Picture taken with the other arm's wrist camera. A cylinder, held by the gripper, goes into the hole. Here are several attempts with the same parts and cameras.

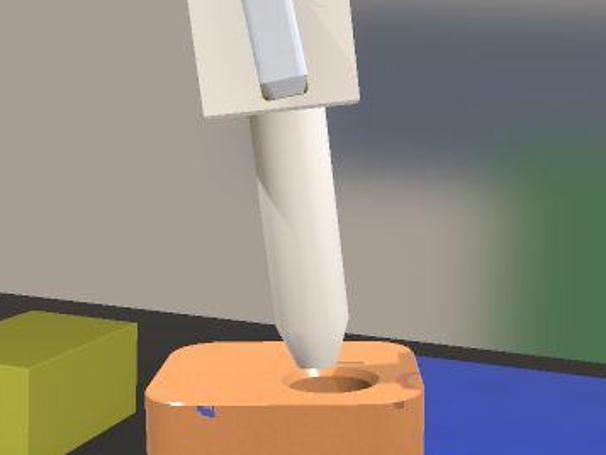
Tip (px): [317, 363]
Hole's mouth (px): [330, 379]
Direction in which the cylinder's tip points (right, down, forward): [0.11, 0.97, 0.20]

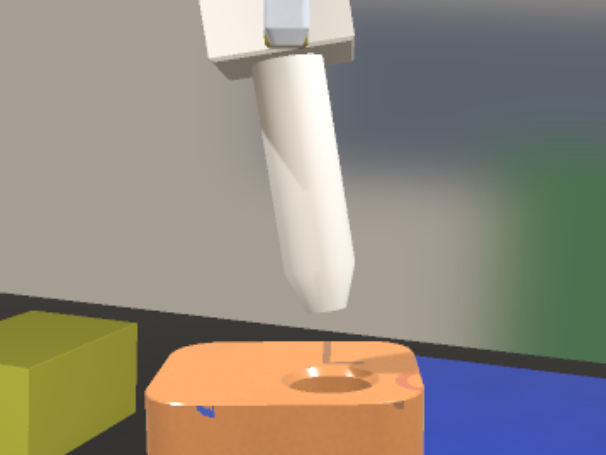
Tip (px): [326, 310]
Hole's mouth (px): [330, 379]
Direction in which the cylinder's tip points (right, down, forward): [0.16, 0.99, 0.05]

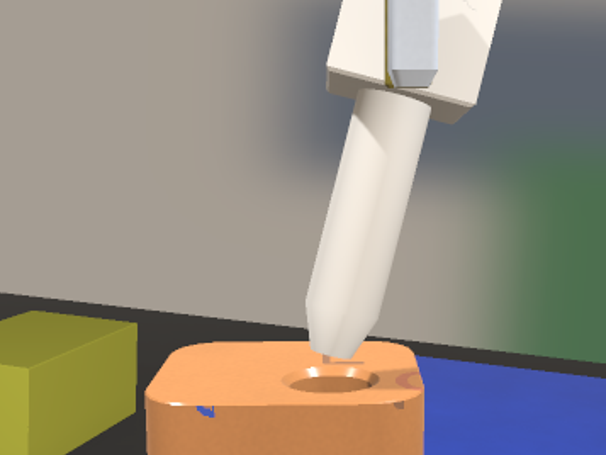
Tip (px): [330, 353]
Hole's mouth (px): [330, 379]
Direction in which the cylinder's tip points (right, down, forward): [-0.24, 0.97, 0.01]
